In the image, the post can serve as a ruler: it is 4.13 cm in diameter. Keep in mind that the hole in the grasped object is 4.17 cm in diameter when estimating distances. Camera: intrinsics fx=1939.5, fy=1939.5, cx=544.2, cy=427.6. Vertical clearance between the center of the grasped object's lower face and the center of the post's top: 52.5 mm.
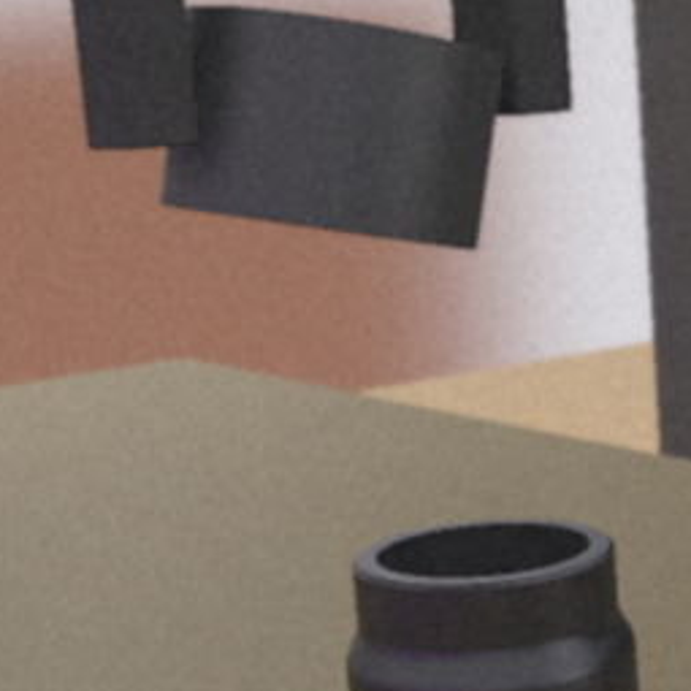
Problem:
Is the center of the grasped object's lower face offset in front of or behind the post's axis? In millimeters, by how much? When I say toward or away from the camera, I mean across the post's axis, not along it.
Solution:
10 mm in front

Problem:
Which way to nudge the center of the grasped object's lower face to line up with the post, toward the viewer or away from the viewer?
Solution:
Away

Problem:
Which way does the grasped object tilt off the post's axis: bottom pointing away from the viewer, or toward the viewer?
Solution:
Toward

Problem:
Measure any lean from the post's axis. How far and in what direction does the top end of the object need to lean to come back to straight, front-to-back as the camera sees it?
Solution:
5° toward the camera
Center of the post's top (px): (483, 549)
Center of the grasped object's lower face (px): (319, 228)
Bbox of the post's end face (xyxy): [356, 518, 608, 583]
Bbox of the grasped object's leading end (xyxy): [159, 205, 476, 251]
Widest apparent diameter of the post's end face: 253 px
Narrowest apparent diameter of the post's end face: 62 px
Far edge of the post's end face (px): (476, 520)
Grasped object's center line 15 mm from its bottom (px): (333, 125)
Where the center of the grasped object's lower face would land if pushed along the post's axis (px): (351, 576)
